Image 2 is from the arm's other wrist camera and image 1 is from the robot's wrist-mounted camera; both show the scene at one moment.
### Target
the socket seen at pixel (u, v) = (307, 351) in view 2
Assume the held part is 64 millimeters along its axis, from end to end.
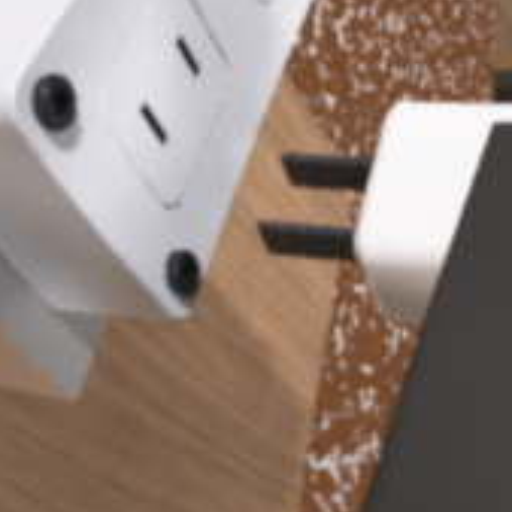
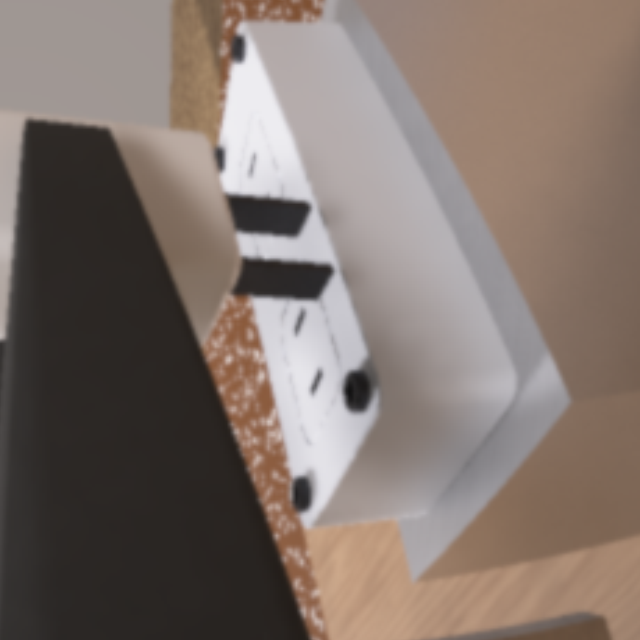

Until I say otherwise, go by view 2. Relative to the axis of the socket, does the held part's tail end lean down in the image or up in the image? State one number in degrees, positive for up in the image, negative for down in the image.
5
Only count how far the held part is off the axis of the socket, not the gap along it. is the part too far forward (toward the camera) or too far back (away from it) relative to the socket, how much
too far forward, 18.2 mm
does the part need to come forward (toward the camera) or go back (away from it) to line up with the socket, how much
back, 18.2 mm
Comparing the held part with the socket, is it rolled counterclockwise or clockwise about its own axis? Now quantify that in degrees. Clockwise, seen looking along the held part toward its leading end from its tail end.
0 degrees
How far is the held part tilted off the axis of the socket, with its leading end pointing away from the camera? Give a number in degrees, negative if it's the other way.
7
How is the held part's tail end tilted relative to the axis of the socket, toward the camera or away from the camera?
toward
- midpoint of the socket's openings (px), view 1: [171, 89]
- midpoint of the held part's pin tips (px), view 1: [274, 202]
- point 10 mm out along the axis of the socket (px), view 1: [233, 85]
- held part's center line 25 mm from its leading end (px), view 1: [438, 213]
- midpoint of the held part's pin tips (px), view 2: [315, 250]
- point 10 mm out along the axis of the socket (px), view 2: [251, 354]
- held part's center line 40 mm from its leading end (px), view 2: [46, 226]
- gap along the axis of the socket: 4.6 mm
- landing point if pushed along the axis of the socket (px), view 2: [344, 249]
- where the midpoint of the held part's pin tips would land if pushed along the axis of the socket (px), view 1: [247, 202]
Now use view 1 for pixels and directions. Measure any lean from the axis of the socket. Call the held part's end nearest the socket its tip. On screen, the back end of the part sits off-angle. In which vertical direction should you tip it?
Up
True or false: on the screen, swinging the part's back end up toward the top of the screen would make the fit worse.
False
